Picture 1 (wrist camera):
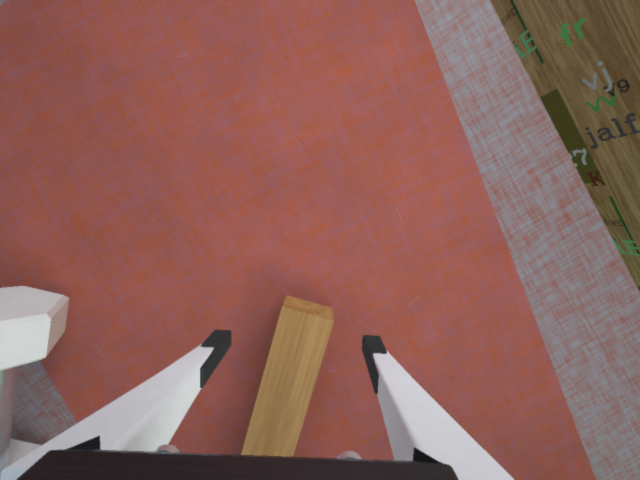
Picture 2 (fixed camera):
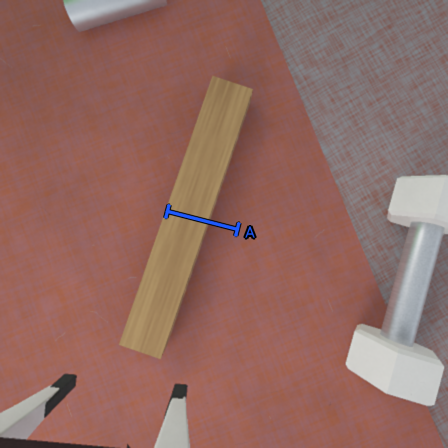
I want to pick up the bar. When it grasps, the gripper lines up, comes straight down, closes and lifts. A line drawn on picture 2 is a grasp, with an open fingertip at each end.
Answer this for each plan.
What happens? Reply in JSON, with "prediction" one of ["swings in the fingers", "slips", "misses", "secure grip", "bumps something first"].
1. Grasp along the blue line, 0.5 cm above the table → {"prediction": "secure grip"}
